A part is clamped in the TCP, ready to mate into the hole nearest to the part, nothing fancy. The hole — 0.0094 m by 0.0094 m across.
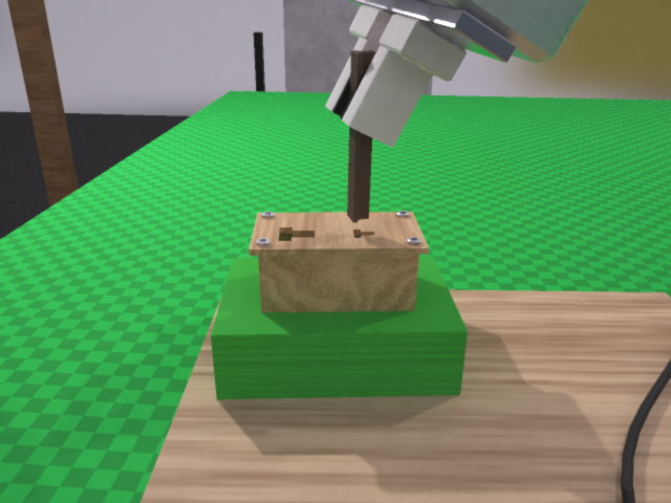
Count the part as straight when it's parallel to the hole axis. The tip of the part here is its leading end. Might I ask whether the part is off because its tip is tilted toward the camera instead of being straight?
No
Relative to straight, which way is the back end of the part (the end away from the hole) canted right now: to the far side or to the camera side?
Camera side
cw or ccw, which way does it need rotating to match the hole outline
cw
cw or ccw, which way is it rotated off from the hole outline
ccw
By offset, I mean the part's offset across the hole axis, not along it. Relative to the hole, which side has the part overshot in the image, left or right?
Left
